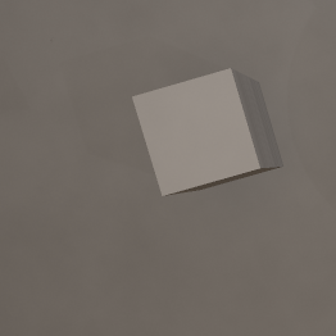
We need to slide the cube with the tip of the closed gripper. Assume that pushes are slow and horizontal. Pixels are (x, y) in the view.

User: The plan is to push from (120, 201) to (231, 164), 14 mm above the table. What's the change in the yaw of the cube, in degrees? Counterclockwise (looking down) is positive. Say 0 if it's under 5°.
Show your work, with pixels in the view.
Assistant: In the view, it goes mostly right.
The center of mass is at (214, 134). Projected to the push's height, it's at (221, 135).
The push's line passes below the center of mass.
Pushing right, below the center of mass, turns it counterclockwise.
Answer: 59
